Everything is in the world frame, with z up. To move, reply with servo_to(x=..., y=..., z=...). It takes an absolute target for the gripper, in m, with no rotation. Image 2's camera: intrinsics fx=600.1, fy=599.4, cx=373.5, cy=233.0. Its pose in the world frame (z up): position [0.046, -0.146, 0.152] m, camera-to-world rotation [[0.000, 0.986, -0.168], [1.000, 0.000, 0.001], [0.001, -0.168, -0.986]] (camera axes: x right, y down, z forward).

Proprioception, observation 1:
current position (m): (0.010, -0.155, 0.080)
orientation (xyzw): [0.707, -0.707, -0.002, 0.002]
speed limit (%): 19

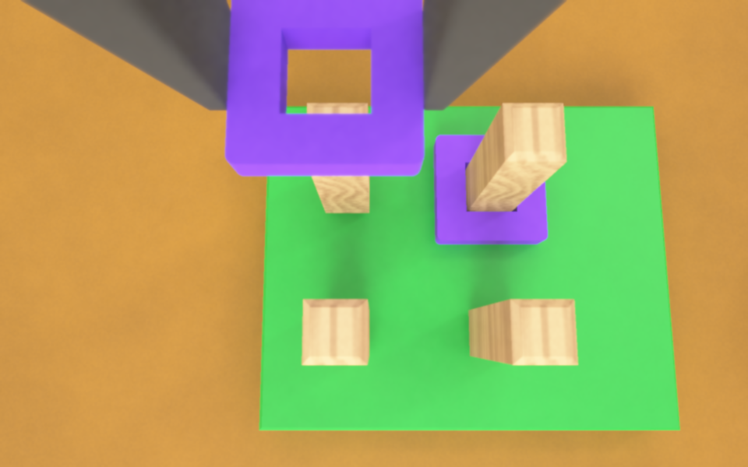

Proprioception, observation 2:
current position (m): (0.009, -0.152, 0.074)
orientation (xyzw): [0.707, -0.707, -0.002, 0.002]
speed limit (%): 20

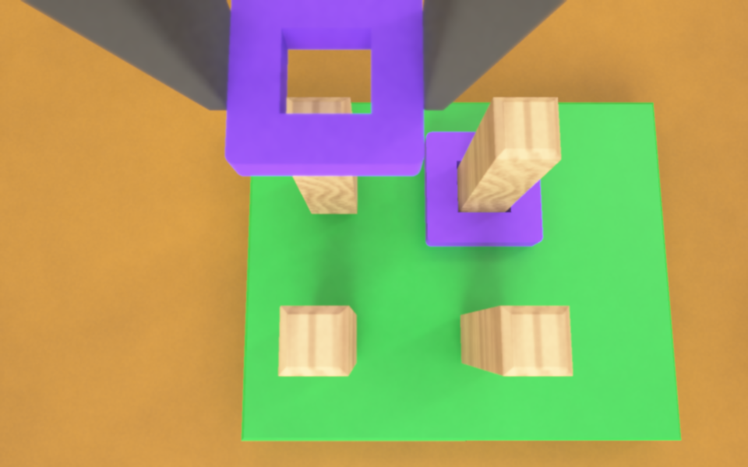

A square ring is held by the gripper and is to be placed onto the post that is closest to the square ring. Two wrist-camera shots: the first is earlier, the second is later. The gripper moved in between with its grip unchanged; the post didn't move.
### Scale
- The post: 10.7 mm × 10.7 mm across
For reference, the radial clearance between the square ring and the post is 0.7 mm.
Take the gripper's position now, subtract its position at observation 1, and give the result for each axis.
(-0.001, 0.003, -0.006)

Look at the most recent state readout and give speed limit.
20%
